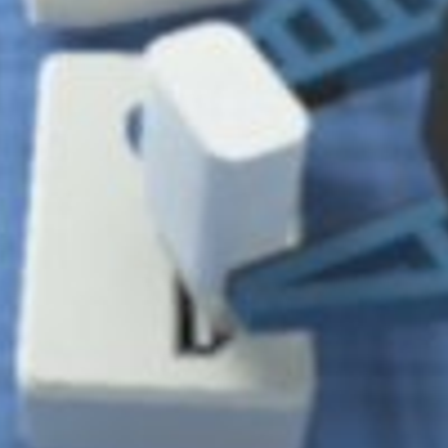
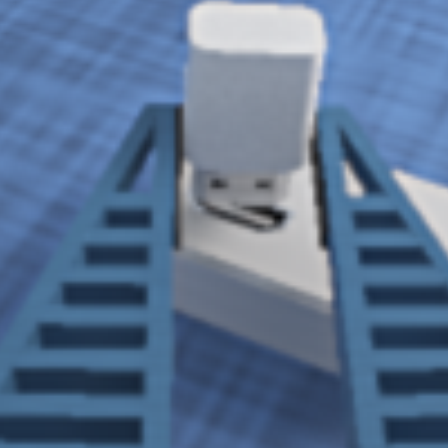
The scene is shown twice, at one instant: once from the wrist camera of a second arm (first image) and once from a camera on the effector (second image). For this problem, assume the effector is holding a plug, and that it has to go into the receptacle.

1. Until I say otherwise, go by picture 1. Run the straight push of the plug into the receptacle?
No. Turn the plug 27° clockwise, as seen from its upper end. Then slide it straight in.

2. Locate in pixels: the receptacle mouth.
[202, 296]

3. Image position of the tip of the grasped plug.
[204, 282]

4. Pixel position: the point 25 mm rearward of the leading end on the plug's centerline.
[221, 122]

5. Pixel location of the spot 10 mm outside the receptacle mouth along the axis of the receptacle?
[209, 240]

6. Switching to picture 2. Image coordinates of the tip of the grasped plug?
[238, 195]

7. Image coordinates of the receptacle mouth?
[237, 207]

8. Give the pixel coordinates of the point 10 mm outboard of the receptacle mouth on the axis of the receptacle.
[241, 155]

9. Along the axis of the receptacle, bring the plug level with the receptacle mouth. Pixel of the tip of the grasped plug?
[237, 207]

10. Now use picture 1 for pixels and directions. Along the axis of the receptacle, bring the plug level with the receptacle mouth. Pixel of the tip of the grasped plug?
[203, 295]
